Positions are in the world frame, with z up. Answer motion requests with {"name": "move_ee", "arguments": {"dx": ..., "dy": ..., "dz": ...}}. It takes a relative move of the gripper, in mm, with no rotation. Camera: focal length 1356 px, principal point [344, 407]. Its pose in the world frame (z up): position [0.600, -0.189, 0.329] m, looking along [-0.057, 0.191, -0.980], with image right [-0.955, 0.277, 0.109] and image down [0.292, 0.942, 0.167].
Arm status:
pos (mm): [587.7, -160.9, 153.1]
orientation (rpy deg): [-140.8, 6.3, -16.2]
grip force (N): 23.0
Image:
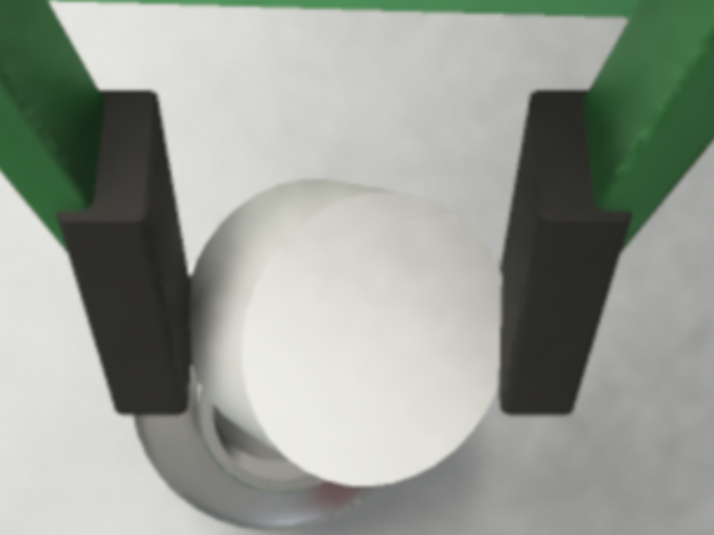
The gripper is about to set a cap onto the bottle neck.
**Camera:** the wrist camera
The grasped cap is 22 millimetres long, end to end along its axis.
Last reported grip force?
23.0 N

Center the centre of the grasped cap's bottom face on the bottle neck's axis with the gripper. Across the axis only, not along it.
{"name": "move_ee", "arguments": {"dx": 6.8, "dy": 25.7, "dz": 0.0}}
